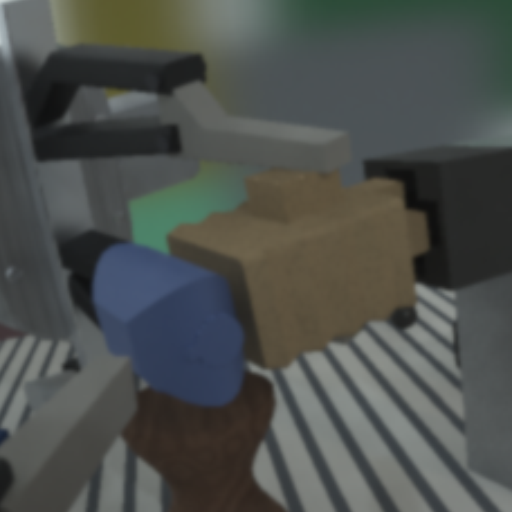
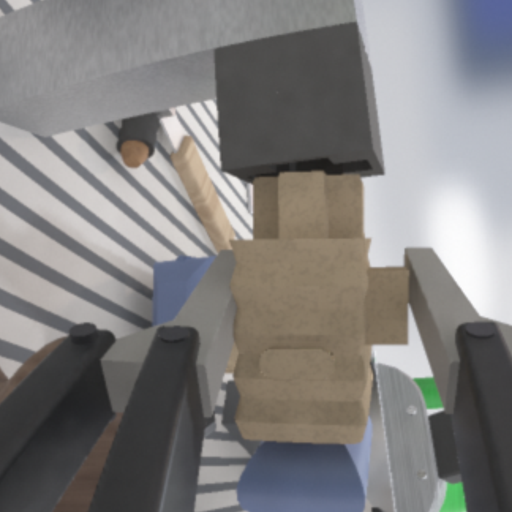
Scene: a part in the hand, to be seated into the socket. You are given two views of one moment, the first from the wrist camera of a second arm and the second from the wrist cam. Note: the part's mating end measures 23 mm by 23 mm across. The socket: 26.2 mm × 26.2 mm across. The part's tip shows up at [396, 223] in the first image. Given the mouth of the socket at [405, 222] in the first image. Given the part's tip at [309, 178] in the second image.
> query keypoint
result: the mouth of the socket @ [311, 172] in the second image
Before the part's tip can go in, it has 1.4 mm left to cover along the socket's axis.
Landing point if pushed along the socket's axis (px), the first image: [401, 222]
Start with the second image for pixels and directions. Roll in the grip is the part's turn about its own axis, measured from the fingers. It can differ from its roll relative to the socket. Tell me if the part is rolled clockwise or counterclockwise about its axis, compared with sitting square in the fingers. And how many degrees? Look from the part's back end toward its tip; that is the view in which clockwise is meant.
Counterclockwise, 6°
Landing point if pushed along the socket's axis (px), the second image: [308, 171]
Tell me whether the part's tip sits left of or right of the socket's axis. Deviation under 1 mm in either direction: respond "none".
none
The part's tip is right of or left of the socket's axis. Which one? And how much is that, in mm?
Left, 0.5 mm
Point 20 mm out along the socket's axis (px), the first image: [336, 239]
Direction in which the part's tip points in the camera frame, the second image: [-0.01, -1.00, 0.04]
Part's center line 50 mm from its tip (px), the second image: [312, 405]
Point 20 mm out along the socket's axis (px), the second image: [320, 264]
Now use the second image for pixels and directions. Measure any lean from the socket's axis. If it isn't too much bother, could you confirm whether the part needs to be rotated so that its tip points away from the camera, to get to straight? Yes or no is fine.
Yes
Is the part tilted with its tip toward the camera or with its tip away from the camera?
It's tilted 4° with its tip toward the camera.
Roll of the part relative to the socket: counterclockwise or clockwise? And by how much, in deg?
Clockwise, 4°
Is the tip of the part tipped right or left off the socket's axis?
Right
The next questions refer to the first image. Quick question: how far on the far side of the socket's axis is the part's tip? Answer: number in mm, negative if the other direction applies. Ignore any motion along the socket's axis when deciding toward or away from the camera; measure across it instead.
+1.4
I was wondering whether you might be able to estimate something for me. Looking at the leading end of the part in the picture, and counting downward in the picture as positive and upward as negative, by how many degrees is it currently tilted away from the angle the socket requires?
-6°
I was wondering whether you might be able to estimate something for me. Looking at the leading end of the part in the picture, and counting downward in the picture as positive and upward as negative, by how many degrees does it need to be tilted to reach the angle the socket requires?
+6°
